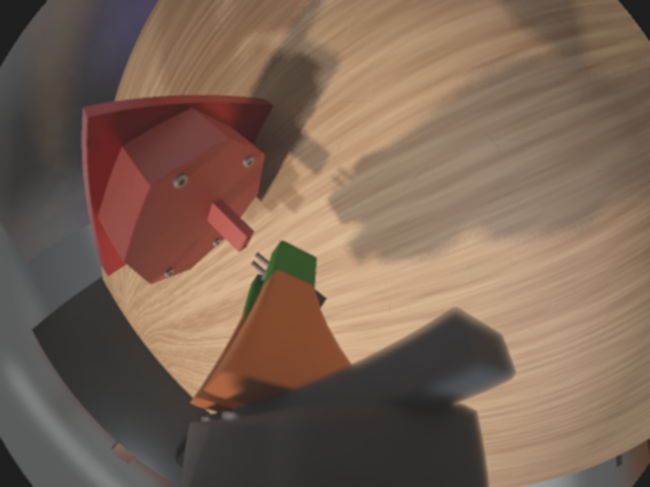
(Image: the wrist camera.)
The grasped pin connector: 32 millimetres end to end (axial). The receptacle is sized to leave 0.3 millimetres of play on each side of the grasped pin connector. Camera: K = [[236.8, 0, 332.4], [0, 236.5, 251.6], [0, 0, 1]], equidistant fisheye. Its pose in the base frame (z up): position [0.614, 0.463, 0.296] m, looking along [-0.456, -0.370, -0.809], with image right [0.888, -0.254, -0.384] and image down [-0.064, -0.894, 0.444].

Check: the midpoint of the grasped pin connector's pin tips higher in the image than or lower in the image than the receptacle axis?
lower
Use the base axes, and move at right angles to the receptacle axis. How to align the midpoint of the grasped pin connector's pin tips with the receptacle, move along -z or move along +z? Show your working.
Move down in the image ≈ -2.5 mm, along [-0.52, -0.40, 0.76]
Move farther from the camera ≈ 0.9 mm, along [-0.60, -0.46, -0.65]
z: -2.5 × 0.76 + 0.9 × -0.65 = -2.5 mm
Final answer: -z
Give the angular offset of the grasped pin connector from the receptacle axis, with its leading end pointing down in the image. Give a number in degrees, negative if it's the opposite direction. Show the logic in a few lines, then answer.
Leading end at (254, 258)
10 mm back along its center line: (273, 274)
If it were straight, that would be at (272, 275)
The difference has a component of 1.0 px up in the image
At about 2.57 px/mm, that's 1.0 / 2.57 = 0.4 mm
Its rear end leans asin(0.4 / 10) = 2° that way, so its leading end points down in the image
Final answer: +2
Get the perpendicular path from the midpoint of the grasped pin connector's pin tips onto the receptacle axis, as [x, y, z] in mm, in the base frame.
[0.7, 0.6, -2.5]
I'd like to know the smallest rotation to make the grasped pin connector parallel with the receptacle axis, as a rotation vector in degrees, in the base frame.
[-1, 0, -3]
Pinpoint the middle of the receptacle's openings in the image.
(247, 242)
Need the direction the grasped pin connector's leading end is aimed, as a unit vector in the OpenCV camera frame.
[-0.77, -0.63, 0.01]
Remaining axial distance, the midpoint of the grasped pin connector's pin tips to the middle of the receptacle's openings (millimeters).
6.8 mm
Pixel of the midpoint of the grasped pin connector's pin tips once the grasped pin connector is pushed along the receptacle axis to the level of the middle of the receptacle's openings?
(242, 246)
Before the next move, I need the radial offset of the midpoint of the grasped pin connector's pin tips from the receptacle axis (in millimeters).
2.7
